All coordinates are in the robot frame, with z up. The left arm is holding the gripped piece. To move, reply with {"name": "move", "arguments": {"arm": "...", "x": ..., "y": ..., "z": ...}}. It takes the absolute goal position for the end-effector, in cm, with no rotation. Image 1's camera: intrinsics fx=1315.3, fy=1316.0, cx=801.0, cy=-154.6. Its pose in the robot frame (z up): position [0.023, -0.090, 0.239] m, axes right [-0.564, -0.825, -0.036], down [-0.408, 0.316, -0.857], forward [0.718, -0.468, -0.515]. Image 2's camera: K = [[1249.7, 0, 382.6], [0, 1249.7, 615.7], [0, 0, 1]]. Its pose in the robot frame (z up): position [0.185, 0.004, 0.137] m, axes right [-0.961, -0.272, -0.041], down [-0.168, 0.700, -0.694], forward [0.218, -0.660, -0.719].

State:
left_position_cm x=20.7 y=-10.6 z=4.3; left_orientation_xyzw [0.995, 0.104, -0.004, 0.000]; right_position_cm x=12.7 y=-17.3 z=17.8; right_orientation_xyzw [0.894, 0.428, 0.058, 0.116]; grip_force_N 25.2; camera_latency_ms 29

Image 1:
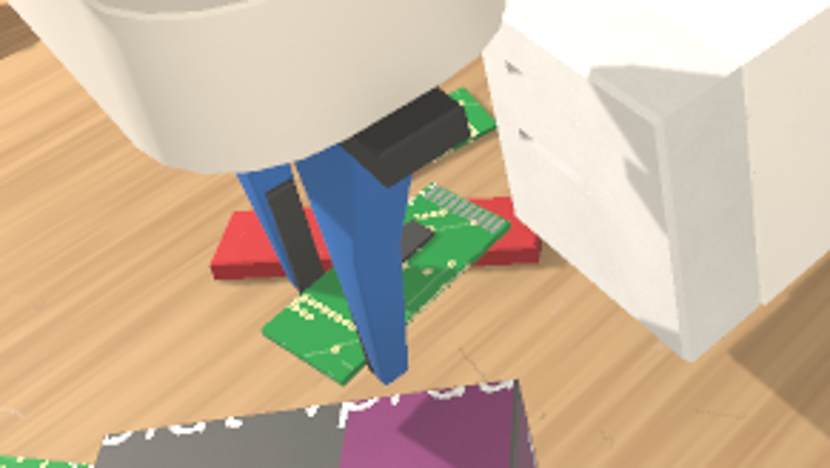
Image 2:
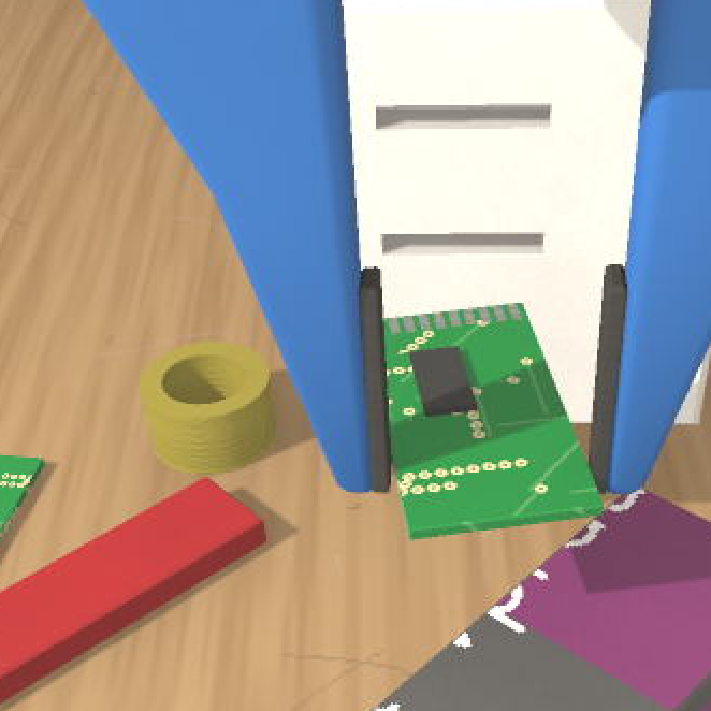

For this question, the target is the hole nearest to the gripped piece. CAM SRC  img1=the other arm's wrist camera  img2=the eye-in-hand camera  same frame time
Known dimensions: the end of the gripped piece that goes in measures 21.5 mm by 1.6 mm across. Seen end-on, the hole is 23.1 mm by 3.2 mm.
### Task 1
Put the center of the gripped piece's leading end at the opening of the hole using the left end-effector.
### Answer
{"name": "move", "arguments": {"arm": "left", "x": 20.9, "y": -12.5, "z": 4.3}}

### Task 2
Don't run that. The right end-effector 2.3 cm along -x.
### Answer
{"name": "move", "arguments": {"arm": "right", "x": 10.4, "y": -17.3, "z": 17.8}}
